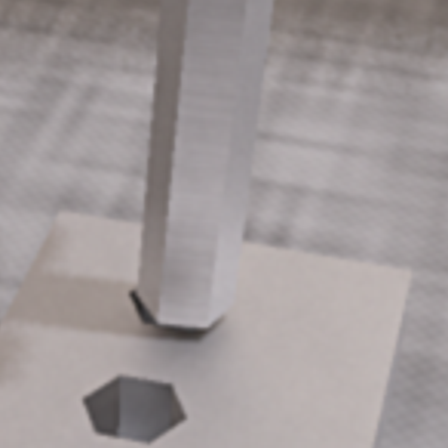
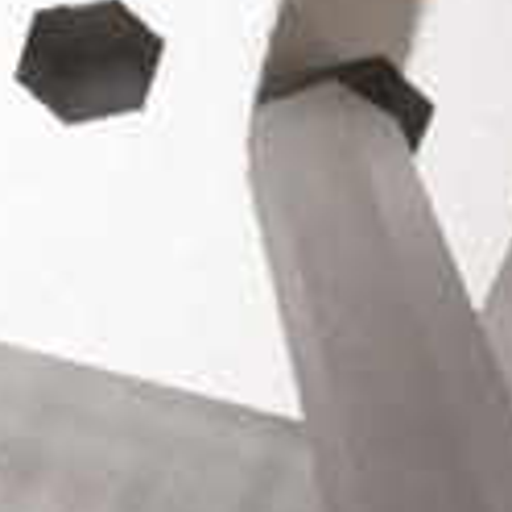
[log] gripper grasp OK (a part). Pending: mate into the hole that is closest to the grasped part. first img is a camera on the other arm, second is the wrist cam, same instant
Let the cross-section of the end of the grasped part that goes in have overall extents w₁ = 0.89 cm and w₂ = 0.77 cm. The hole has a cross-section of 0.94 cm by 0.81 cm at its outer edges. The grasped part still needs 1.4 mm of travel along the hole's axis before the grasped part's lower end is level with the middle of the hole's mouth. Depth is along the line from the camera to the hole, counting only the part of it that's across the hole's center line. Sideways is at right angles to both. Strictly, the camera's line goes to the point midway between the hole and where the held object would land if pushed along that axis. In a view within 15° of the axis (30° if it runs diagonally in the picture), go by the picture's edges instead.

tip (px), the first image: (184, 303)
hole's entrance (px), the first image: (177, 301)
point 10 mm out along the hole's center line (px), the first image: (181, 210)
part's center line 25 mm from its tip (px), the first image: (210, 59)
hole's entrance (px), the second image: (352, 124)
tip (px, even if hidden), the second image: (318, 142)
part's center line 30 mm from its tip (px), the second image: (422, 469)
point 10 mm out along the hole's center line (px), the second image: (387, 203)
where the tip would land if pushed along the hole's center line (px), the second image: (314, 132)
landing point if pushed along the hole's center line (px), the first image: (184, 315)
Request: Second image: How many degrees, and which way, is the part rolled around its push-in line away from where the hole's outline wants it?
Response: 10° counterclockwise.
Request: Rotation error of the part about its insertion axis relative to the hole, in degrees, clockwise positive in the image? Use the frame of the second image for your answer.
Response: -10
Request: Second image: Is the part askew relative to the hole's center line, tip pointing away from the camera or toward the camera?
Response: toward
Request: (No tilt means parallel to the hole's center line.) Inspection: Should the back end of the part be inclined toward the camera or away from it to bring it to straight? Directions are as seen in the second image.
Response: The back end should be inclined 2° toward the camera.
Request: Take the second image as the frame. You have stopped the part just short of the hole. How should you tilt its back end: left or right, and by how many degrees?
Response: Right, 2°
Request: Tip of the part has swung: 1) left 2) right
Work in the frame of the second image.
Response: 2
